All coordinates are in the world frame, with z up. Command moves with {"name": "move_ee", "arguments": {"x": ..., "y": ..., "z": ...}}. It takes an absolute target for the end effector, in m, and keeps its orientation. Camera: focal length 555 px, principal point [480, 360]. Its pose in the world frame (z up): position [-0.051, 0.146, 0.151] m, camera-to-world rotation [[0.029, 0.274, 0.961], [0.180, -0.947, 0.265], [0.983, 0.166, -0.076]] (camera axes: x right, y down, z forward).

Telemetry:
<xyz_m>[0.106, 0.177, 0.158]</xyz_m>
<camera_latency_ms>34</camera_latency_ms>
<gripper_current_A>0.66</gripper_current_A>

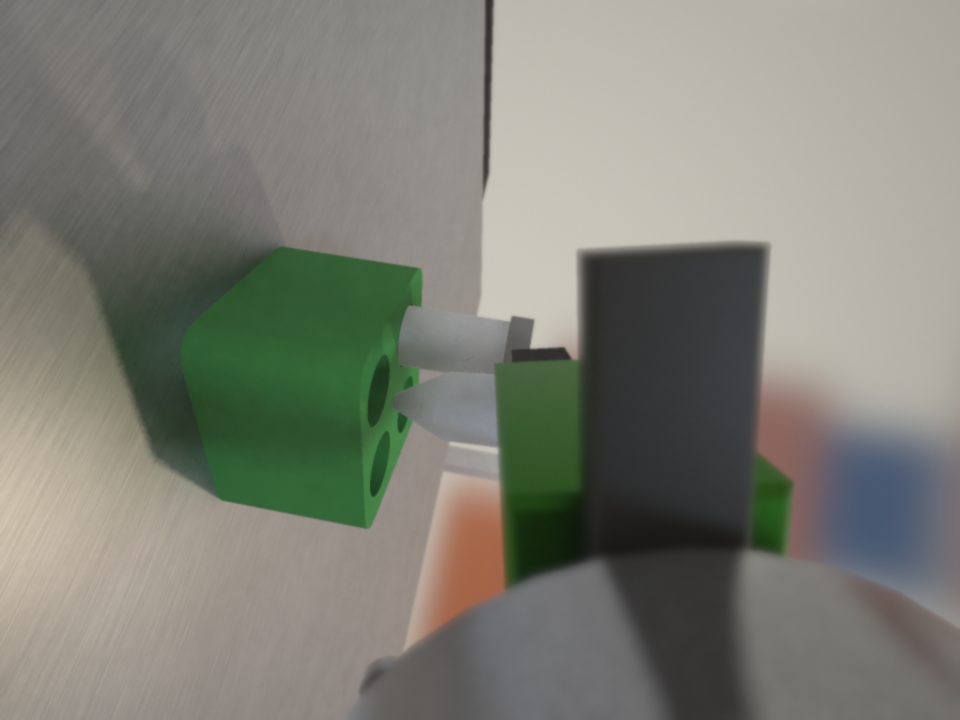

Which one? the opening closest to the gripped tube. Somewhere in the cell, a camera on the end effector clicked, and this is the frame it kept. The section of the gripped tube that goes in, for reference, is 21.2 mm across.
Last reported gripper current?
0.66 A
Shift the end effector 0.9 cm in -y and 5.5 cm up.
{"name": "move_ee", "arguments": {"x": 0.106, "y": 0.168, "z": 0.213}}
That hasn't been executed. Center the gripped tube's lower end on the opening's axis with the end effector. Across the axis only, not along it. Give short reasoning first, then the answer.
Now at [0.106, 0.177, 0.158]
Move by [-0.010, 0.001, 0.000]
x: 0.106 - 0.010 = 0.096
y: 0.177 + 0.001 = 0.178
z: 0.158 + 0.000 = 0.158
So: {"name": "move_ee", "arguments": {"x": 0.096, "y": 0.178, "z": 0.158}}
